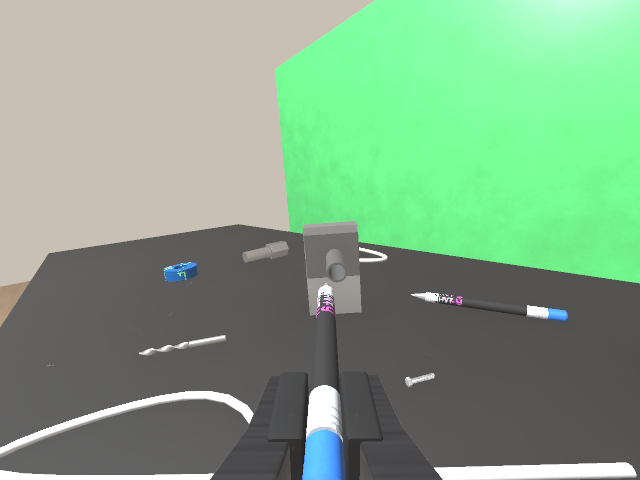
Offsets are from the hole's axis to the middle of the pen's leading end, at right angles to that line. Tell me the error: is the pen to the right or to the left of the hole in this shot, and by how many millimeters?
To the left, 7.6 millimeters
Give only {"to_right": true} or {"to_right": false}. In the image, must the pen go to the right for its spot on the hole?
{"to_right": true}
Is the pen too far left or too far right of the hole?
left
